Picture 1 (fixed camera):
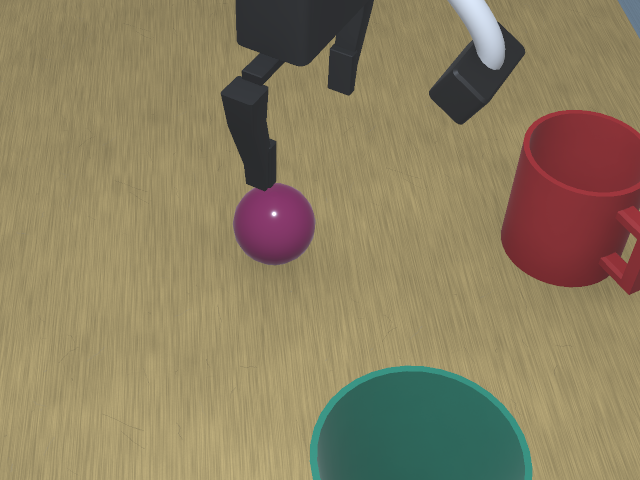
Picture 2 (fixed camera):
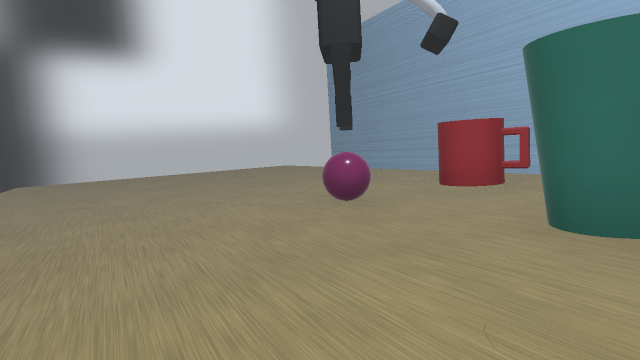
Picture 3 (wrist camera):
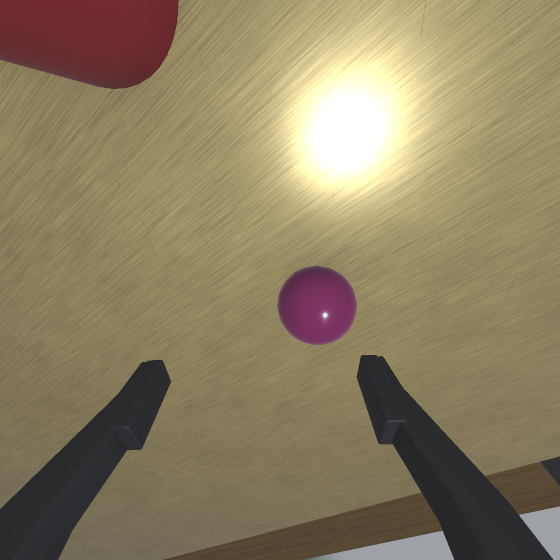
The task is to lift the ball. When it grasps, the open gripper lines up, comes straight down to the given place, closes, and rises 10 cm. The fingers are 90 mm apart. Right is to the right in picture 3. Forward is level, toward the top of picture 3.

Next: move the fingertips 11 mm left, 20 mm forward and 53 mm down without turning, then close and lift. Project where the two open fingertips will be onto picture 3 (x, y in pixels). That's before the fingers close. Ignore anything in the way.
[174, 277] and [320, 273]

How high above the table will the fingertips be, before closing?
23 mm

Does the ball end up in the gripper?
No
